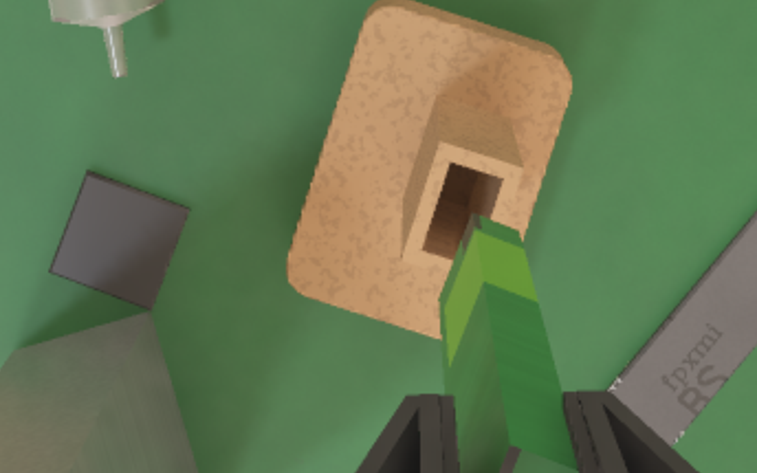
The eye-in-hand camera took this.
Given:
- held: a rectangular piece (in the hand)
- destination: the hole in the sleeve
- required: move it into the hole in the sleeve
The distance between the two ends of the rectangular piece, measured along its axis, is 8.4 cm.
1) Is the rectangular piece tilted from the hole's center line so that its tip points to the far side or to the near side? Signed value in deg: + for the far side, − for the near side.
1

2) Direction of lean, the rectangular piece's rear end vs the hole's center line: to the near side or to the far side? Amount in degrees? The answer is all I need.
1 degree to the near side

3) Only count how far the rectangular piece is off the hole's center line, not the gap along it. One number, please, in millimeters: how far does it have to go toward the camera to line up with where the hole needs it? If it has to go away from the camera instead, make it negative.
-0.6 mm

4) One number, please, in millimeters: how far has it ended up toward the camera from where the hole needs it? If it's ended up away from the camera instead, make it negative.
+0.6 mm

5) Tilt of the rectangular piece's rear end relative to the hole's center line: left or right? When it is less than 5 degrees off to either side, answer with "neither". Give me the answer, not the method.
neither

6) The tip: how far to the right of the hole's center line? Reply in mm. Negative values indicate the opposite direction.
1.5

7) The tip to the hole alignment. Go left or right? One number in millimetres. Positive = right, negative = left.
-1.5

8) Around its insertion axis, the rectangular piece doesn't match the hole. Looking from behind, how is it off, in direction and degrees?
Clockwise by 3°

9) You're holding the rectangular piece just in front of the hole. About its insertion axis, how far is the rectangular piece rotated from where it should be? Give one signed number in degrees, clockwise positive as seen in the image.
+3°

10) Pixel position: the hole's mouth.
(462, 214)

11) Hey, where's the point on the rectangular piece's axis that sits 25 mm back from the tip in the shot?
(487, 320)

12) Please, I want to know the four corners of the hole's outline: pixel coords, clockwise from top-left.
(450, 161), (503, 178), (474, 267), (421, 250)

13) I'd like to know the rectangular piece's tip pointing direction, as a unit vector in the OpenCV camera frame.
[-0.01, -0.01, 1.00]

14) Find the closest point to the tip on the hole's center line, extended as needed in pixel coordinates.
(468, 270)

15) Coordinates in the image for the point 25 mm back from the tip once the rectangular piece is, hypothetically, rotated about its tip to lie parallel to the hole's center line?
(486, 322)
